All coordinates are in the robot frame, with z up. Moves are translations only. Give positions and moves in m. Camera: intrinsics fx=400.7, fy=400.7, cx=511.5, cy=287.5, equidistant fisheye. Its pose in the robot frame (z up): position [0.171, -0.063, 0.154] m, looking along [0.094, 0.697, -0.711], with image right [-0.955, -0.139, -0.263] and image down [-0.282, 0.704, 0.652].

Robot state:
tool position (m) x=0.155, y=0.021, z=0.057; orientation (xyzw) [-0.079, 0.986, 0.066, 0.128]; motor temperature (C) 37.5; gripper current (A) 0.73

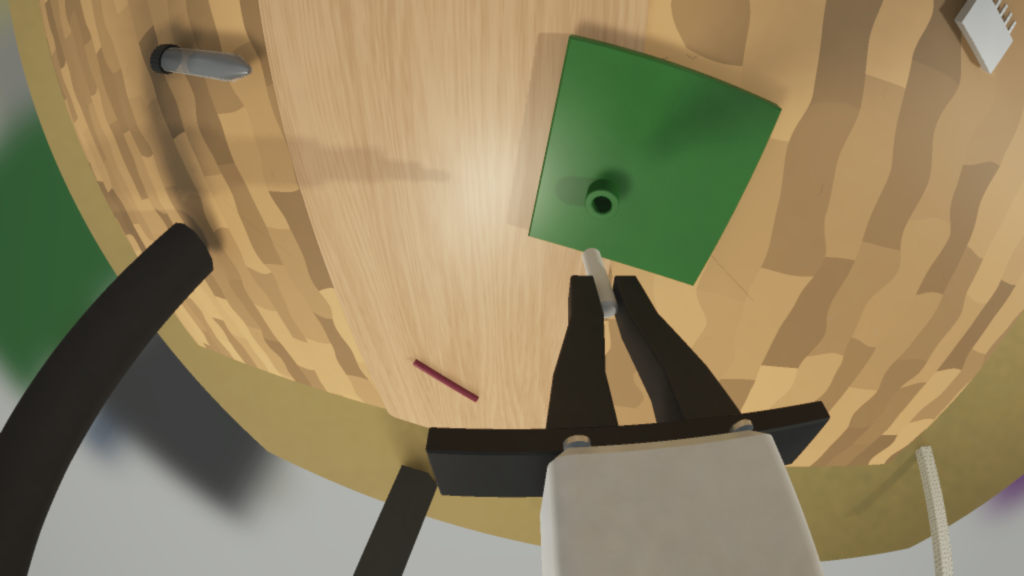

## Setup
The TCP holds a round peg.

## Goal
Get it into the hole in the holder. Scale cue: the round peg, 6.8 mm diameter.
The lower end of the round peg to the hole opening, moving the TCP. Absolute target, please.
x=0.154, y=0.019, z=0.023
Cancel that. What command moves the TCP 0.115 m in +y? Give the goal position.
x=0.155, y=0.136, z=0.057
